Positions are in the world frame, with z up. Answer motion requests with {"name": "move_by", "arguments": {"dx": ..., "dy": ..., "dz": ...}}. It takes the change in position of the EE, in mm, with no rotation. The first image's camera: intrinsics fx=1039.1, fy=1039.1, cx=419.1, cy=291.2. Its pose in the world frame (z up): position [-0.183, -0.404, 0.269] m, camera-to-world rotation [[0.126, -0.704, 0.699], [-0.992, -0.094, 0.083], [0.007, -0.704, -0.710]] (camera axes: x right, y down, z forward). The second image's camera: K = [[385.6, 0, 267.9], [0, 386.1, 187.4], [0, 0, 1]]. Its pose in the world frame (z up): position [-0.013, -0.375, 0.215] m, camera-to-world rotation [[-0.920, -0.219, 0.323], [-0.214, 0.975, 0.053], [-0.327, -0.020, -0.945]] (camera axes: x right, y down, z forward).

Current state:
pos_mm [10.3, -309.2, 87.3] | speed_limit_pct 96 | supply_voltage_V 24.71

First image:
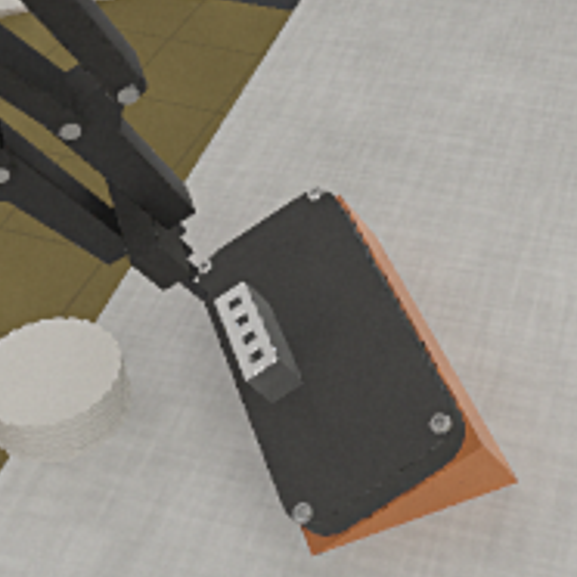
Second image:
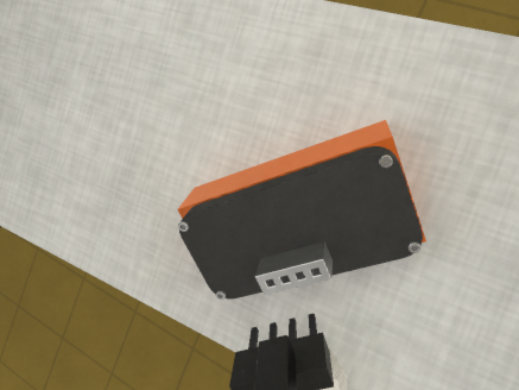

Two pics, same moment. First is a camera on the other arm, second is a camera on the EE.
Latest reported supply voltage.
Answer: 24.71 V
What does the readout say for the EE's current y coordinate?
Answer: -309.2
